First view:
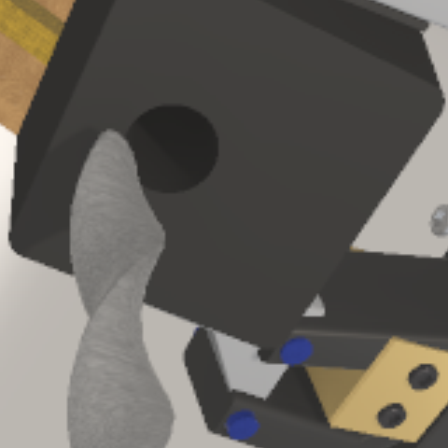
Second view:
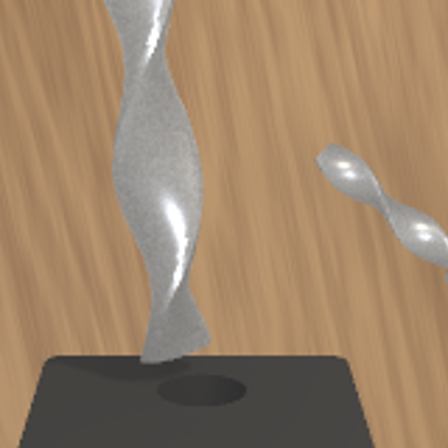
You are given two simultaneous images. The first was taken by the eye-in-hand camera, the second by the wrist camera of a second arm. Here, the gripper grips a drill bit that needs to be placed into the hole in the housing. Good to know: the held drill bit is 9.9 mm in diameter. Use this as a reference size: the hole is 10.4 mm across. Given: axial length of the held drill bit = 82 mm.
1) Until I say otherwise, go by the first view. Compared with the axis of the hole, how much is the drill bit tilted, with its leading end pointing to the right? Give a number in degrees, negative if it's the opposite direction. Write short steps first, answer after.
Leading end at (116, 169)
30 mm back along its center line: (120, 370)
If it were straight, that would be at (119, 344)
The difference has a component of 0.8 px to the left
At about 10.79 px/mm, that's 0.8 / 10.79 = 0.1 mm
Its tail end leans asin(0.1 / 30) = 0° that way
Final answer: 0
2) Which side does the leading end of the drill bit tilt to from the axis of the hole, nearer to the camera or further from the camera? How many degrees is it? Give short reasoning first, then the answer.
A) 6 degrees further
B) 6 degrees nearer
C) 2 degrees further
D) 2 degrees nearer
Leading end at (116, 169)
30 mm back along its center line: (120, 370)
If it were straight, that would be at (119, 344)
The difference has a component of 27.6 px further from the camera
At about 8.67 px/mm, that's 27.6 / 8.67 = 3.2 mm
Its tail end leans asin(3.2 / 30) = 6° that way, so its leading end points nearer to the camera
Final answer: B
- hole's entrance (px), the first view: (170, 150)
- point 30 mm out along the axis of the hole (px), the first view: (182, 319)
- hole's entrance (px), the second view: (201, 390)
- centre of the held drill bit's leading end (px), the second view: (176, 349)
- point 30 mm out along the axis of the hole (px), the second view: (202, 119)
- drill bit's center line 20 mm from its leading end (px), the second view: (157, 179)
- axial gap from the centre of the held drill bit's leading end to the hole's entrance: 3.1 mm
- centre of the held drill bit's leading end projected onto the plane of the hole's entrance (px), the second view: (176, 374)
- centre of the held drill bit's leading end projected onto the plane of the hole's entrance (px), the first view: (116, 154)
